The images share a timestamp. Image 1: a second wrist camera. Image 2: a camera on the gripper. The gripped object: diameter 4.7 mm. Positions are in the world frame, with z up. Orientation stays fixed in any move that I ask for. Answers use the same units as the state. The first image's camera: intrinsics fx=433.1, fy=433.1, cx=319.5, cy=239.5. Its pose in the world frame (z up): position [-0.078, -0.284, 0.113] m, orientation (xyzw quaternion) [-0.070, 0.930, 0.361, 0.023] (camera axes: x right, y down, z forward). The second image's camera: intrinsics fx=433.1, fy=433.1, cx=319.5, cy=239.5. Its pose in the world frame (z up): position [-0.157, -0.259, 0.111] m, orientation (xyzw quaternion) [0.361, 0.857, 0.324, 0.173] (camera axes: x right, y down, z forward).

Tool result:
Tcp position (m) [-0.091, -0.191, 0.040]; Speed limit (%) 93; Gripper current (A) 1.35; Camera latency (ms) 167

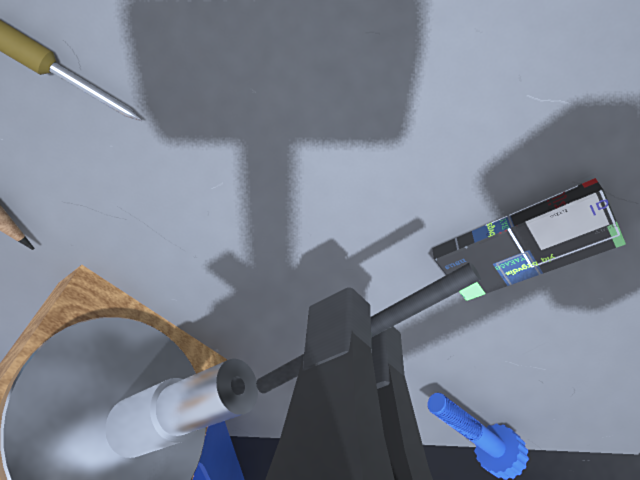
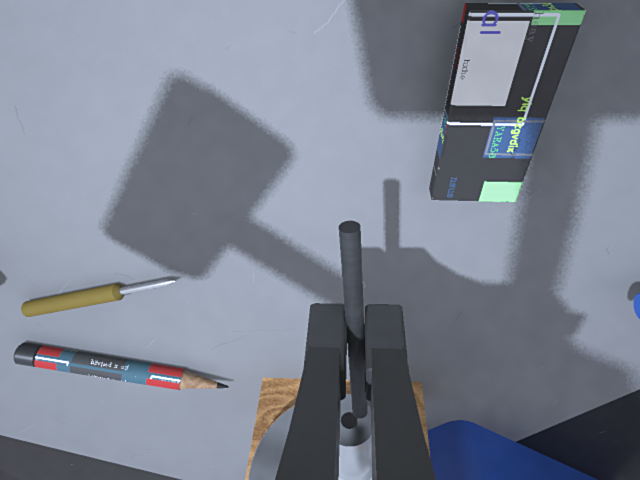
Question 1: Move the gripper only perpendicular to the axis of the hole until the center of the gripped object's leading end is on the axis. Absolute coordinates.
[-0.089, -0.193, 0.040]

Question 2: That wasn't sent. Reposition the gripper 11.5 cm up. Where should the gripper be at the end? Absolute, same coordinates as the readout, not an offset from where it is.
[-0.091, -0.191, 0.155]
